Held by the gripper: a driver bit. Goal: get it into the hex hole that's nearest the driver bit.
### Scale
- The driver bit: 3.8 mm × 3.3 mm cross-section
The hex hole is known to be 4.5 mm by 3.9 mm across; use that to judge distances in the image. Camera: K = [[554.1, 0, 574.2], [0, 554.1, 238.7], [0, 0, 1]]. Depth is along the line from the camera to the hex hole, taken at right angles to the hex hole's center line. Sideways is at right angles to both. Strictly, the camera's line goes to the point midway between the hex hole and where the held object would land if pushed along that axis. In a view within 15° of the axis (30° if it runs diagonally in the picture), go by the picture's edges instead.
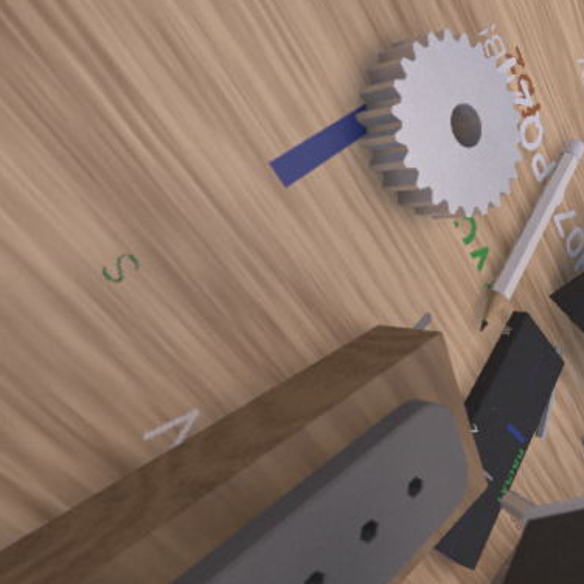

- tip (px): (506, 498)
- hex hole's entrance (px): (415, 487)
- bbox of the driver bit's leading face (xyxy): [500, 490, 512, 507]
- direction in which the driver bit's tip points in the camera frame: [-0.78, -0.17, 0.61]
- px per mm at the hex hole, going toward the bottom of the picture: 5.2
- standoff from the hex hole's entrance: 24.4 mm
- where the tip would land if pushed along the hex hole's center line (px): (419, 471)

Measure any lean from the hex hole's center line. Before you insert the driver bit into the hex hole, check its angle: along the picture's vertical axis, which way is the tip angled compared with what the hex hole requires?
Up

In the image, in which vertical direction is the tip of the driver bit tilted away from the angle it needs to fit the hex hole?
Up

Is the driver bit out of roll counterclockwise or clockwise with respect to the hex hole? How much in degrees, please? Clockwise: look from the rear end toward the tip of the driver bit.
Can't tell exactly from this view: probably between 15° counterclockwise and 45° counterclockwise. A closer look or another angle would help.

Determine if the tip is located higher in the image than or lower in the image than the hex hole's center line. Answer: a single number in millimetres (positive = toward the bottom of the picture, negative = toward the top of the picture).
-3.1

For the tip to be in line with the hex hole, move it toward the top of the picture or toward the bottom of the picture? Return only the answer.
down
